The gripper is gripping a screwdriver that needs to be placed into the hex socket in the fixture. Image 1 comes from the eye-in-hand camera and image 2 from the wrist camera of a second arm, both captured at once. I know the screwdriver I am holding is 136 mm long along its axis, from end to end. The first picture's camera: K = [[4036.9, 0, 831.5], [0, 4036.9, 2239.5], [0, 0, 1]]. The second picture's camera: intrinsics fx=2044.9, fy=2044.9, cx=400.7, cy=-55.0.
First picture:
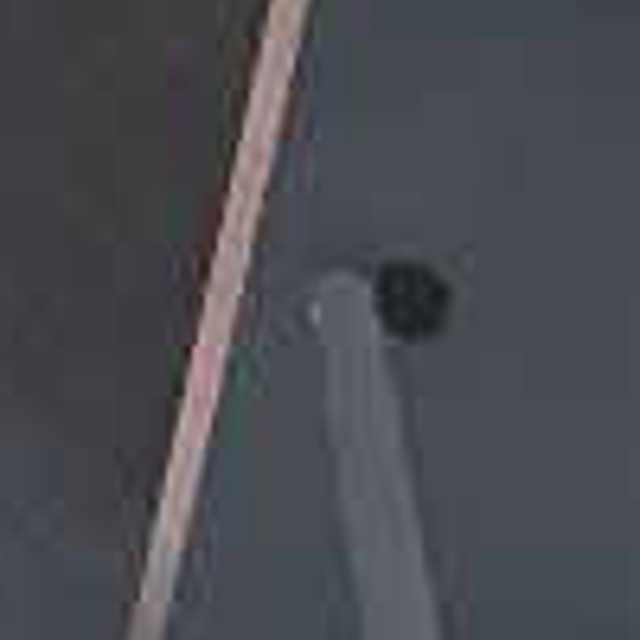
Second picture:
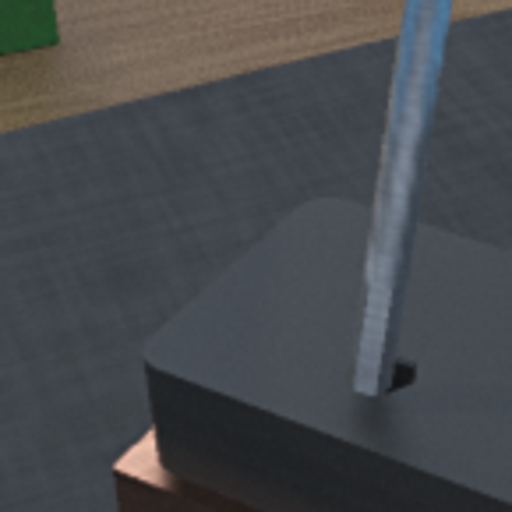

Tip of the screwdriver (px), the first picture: (342,298)
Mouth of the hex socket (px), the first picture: (408,302)
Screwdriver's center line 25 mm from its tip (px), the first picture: (388,566)
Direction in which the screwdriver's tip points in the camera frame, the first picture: [-0.16, -0.81, 0.56]
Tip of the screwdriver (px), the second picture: (368,385)
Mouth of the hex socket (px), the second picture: (388,373)
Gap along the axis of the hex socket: 1 mm
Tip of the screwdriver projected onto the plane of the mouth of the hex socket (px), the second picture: (369,398)
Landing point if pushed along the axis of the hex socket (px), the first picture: (344,288)
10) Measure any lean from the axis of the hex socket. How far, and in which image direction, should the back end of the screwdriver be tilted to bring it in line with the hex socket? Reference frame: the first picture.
10° to the left
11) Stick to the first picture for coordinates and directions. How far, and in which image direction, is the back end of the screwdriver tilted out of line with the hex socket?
10° to the right
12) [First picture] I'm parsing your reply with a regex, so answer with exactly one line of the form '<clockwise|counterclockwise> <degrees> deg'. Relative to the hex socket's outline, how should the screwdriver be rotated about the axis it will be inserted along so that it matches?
clockwise 19 deg
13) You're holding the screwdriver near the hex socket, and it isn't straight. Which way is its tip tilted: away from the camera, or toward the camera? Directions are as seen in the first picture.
toward
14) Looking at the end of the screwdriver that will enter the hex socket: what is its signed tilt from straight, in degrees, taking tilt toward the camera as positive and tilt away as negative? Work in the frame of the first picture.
7°
